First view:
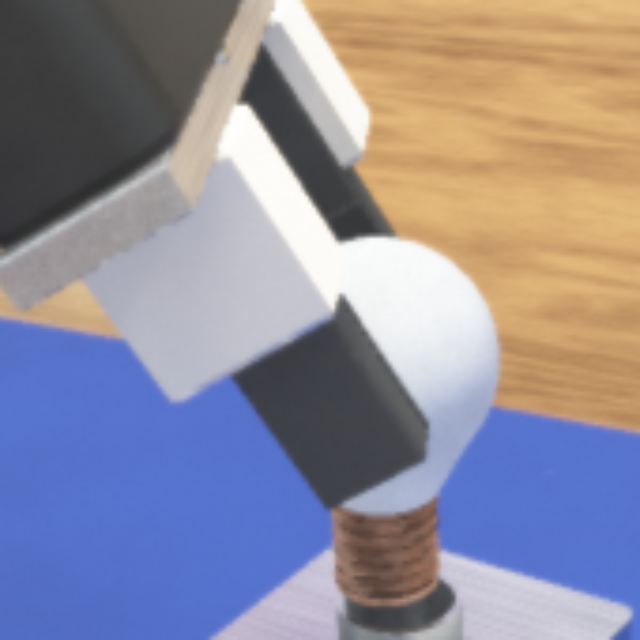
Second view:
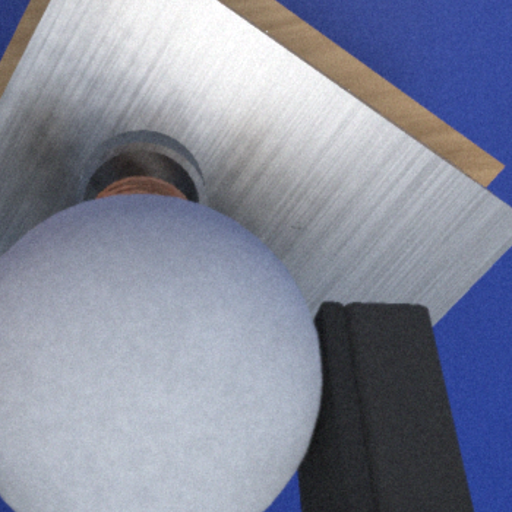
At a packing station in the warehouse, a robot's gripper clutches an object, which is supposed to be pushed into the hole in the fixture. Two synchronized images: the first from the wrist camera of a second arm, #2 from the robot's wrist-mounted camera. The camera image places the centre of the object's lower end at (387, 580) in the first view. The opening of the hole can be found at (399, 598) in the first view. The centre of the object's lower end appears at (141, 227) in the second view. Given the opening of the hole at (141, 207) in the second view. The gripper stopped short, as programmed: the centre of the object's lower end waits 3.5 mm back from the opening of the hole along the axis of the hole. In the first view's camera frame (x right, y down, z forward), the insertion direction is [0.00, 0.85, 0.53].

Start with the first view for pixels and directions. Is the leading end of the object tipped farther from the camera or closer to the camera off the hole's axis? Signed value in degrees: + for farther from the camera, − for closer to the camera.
+1

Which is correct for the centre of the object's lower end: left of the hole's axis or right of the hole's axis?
Left

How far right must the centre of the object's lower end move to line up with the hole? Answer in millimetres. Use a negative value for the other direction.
+1.9

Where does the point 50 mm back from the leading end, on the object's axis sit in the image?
(376, 283)

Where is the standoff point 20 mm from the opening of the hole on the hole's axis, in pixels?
(396, 488)

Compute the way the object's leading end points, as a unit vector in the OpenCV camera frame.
[0.00, 0.84, 0.54]

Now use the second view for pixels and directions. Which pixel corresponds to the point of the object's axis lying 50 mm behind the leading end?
(138, 452)

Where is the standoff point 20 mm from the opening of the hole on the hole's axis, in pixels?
(138, 263)

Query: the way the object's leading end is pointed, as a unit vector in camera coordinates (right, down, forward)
[0.00, -0.48, 0.88]

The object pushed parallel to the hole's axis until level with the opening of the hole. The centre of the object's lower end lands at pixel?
(141, 218)

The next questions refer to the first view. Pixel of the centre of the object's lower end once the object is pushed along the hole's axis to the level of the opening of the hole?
(388, 599)

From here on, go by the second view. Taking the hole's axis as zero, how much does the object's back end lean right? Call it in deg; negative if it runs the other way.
+1
